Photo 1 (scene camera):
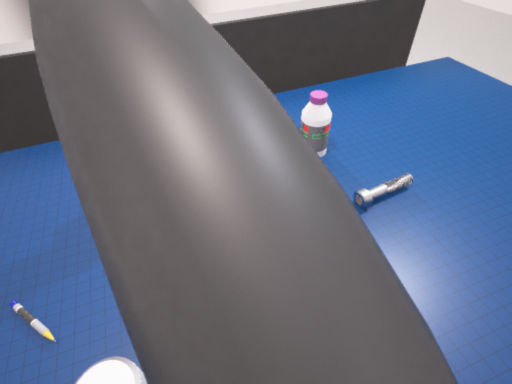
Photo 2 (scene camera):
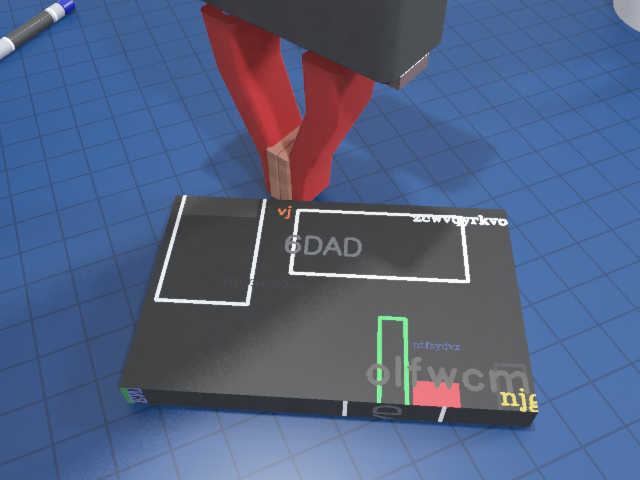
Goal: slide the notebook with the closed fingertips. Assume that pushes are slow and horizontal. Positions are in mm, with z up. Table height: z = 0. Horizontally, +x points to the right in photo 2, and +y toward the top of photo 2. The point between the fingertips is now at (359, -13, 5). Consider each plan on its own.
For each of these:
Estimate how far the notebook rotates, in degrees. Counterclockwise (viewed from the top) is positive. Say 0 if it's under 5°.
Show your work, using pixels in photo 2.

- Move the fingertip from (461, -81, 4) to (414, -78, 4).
Center of mass: (332, 298)
Path: (557, 311) to (436, 305)
Looking along the push, its line passes 1 mm right of the center of mass.
That leaves almost no lever to turn it.
Answer: 0

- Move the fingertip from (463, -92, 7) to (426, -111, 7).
Center of mass: (332, 298)
Path: (570, 332) to (481, 378)
Looking along the push, its line passes 55 mm left of the center of mass.
Pushing on the left turns it clockwise.
Answer: -16

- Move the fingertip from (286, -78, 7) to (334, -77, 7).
Center of mass: (332, 298)
Path: (108, 303) to (231, 300)
Looking along the push, its line passes 1 mm right of the center of mass.
That leaves almost no lever to turn it.
Answer: 0

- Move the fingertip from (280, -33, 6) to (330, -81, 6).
Center of mass: (332, 298)
Path: (117, 218) to (220, 310)
Looking along the push, its line passes 34 mm right of the center of mass.
Pushing on the right turns it counterclockwise.
Answer: 13

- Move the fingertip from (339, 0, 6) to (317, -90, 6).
Center of mass: (332, 298)
Path: (257, 163) to (182, 330)
Looking along the push, its line passes 52 mm right of the center of mass.
Pushing on the right turns it counterclockwise.
Answer: 42

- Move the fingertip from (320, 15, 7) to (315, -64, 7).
Center of mass: (332, 298)
Path: (219, 143) to (187, 274)
Looking along the push, its line passes 59 mm right of the center of mass.
Pushing on the right turns it counterclockwise.
Answer: 26
